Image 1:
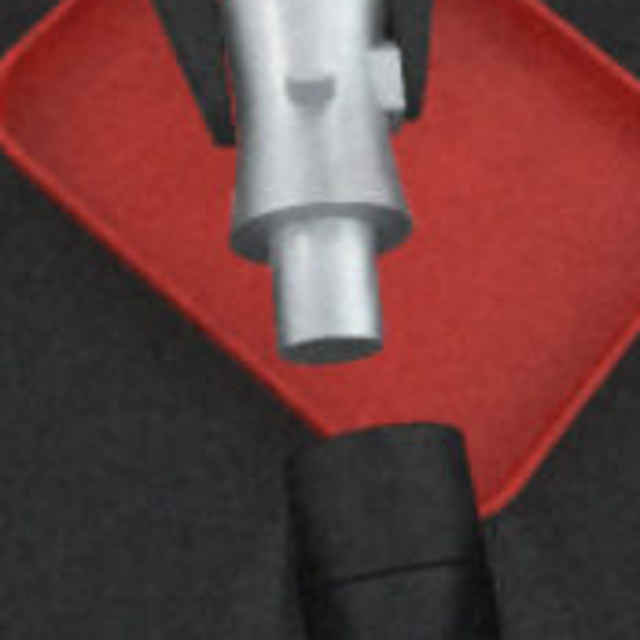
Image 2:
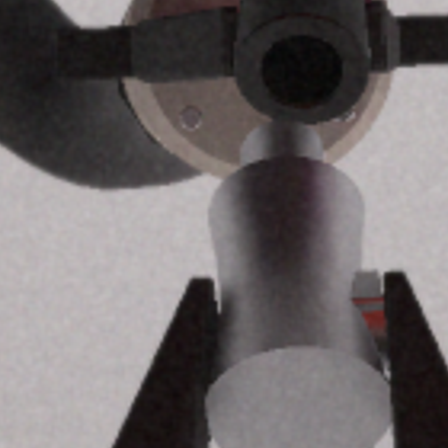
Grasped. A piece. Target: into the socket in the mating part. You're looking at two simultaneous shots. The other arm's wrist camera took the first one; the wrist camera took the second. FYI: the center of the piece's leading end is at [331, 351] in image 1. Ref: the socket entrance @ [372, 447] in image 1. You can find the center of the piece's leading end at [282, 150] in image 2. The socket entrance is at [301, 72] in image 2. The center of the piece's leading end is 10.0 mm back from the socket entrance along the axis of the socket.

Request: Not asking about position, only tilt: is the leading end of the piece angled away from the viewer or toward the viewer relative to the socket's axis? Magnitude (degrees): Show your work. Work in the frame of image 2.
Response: If it were straight, the piece would be seen about 40° from end-on
It's seen about 41° from end-on
Its rear end leans 41 - 40 = 1° away from the viewer, so its leading end points toward the viewer
Final answer: Toward, 1 degree
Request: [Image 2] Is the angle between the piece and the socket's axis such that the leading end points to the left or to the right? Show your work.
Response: Leading end at [282, 150]
30 mm back along its center line: [292, 307]
If it were straight, that would be at [276, 303]
The difference has a component of 16.1 px to the right
At about 7.87 px/mm, that's 16.1 / 7.87 = 2.0 mm
Its rear end leans asin(2.0 / 30) = 4° that way, so its leading end points to the left
Final answer: Left
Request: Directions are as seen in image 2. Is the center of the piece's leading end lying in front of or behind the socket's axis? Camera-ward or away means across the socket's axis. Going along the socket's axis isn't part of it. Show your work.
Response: Image 2: leading end at [282, 150], socket at [301, 72]
Image 1: leading end at [331, 351], socket at [372, 447]
Let g be the gap along the axis, d the offset away from image 2's camera, and s the offset to the right in image 2
s ≈ -2.6 mm
In image 2 it looks 11.7 mm out along the axis: 0.58 g + 0.81 d + 0.01 s = 11.7
In image 1 it looks 11.3 mm out along the axis: 0.98 g + 0.21 d = 11.3
Solving: g = 10.0 mm, d = 7.3 mm
Final answer: Behind
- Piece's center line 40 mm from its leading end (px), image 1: [304, 45]
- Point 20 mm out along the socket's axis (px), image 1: [345, 285]
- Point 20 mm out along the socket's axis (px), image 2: [300, 156]
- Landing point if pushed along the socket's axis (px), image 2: [283, 109]
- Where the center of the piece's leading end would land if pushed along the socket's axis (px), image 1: [345, 437]
